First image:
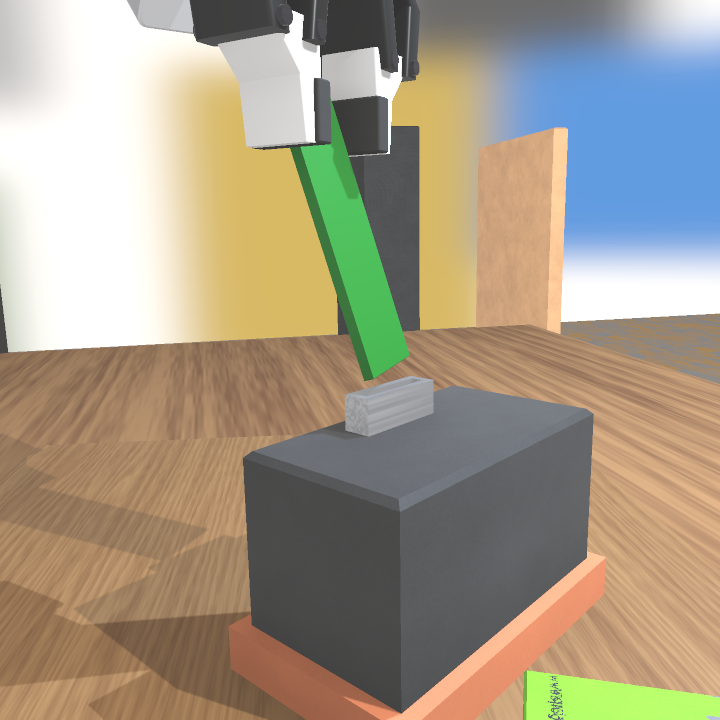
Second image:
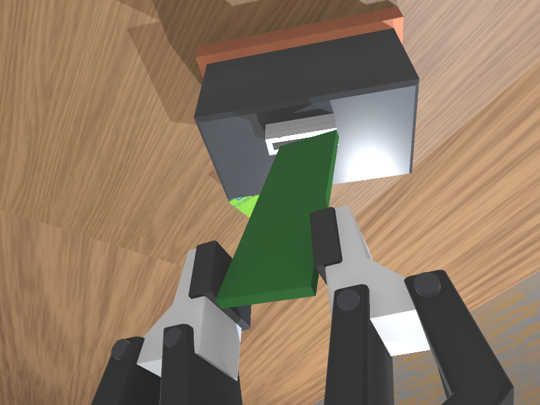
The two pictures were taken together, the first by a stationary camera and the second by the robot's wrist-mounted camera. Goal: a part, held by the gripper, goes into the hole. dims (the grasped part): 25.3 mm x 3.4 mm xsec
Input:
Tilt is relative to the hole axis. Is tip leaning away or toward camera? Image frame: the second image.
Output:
away

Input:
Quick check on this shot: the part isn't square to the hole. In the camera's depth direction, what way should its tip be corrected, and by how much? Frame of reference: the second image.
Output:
Toward the camera, 14°

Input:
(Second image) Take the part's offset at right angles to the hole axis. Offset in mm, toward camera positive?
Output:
3.8 mm

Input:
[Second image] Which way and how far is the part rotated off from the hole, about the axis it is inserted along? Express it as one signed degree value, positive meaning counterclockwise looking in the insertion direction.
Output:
+13°

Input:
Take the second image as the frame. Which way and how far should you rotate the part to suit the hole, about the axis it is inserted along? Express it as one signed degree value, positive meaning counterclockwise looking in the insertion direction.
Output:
-13°

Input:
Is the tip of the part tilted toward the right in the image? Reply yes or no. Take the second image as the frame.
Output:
yes

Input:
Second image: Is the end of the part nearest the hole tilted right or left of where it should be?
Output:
right

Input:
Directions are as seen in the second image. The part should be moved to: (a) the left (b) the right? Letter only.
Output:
a
